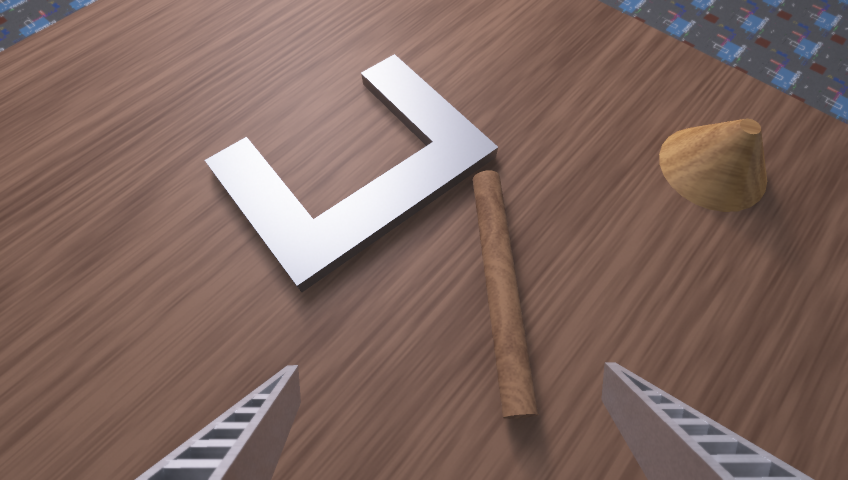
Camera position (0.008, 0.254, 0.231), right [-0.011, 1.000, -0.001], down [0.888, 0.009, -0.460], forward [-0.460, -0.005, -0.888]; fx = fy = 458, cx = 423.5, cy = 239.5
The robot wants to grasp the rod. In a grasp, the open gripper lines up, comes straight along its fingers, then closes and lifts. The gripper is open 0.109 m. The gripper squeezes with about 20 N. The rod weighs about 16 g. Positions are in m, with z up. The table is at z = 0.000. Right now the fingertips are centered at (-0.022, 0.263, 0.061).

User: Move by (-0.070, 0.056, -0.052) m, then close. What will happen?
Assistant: It's held firmly, and lifts cleanly.

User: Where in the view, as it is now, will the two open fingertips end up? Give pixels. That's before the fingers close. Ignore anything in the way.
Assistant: (447, 266) and (653, 265)

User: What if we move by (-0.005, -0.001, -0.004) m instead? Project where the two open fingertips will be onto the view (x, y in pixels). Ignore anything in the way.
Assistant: (300, 373) and (593, 370)

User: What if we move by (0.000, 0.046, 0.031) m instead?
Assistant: (429, 366) and (793, 363)

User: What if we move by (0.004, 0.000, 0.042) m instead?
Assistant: (260, 372) and (658, 368)

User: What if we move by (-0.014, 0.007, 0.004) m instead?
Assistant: (321, 342) and (620, 339)

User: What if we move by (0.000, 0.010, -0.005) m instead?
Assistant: (330, 386) and (625, 384)

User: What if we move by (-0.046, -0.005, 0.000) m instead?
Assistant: (302, 267) and (571, 265)

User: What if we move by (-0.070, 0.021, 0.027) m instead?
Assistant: (362, 180) and (651, 178)
